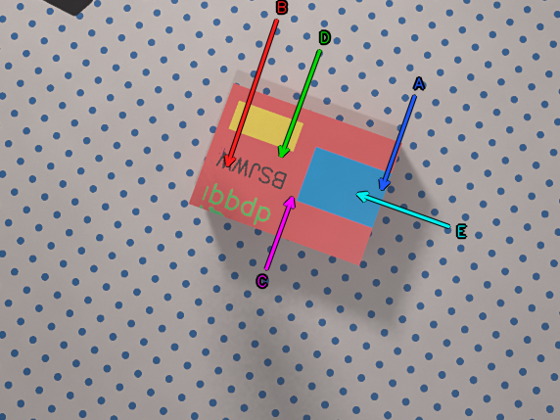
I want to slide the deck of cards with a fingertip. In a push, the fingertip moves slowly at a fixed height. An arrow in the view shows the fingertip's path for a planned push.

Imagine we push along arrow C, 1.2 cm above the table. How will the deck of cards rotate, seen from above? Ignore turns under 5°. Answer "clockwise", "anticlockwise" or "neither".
neither
